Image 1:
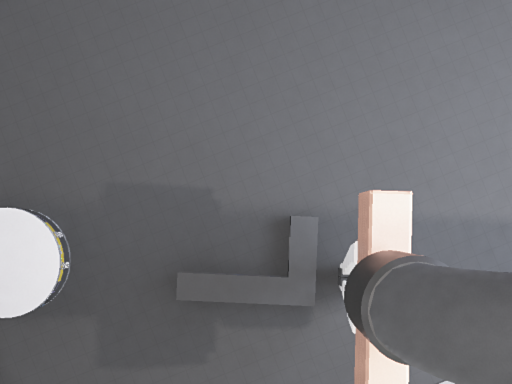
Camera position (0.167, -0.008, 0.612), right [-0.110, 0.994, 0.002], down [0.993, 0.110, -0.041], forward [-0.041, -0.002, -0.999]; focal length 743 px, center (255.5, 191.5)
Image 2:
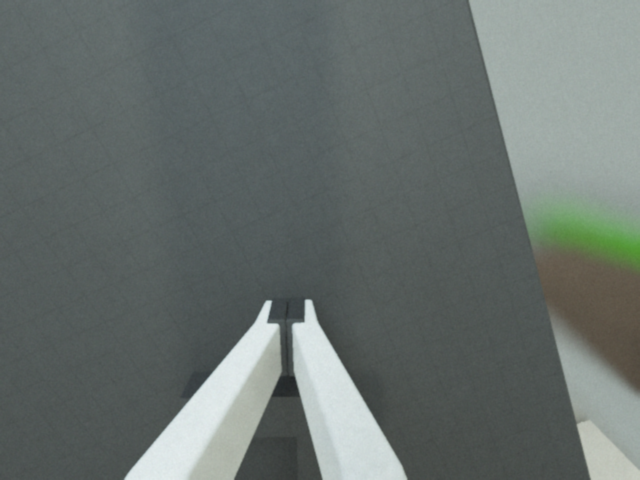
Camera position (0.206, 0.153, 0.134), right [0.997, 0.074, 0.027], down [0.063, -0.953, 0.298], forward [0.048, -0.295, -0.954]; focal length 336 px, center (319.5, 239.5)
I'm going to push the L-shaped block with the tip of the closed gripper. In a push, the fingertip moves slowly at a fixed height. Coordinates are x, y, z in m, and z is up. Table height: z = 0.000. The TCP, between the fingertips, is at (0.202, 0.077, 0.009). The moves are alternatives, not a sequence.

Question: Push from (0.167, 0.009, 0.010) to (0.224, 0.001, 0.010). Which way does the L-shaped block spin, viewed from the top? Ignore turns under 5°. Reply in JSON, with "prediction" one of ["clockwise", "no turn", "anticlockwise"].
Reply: {"prediction": "no turn"}

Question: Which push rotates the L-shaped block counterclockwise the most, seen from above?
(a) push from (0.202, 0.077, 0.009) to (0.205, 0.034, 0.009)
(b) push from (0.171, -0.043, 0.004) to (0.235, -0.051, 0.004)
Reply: (b)

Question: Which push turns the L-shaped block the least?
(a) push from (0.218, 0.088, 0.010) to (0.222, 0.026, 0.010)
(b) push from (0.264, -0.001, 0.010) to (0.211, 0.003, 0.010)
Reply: (b)

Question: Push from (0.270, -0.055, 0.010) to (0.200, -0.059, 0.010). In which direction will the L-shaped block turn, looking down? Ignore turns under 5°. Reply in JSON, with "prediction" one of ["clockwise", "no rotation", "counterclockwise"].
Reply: {"prediction": "clockwise"}

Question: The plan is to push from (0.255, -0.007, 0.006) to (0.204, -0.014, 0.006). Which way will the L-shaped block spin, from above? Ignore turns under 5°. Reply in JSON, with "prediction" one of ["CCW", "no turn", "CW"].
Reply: {"prediction": "CW"}

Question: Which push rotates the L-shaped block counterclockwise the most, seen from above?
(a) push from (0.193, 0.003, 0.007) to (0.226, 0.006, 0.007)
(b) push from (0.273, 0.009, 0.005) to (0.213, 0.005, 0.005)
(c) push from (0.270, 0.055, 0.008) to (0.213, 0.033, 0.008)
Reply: (c)
